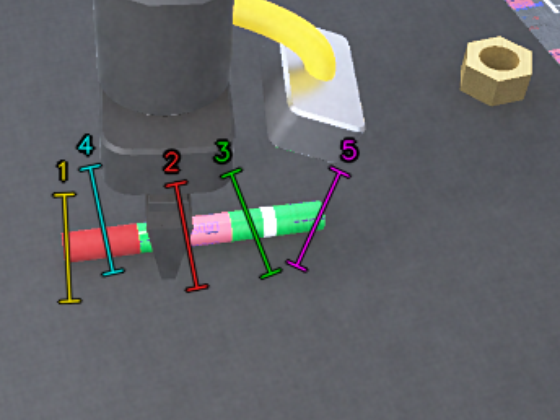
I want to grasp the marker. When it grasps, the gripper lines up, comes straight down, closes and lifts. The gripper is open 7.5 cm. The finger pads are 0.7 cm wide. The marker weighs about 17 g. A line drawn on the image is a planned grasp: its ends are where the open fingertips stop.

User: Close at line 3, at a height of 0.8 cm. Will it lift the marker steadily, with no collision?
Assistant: Yes
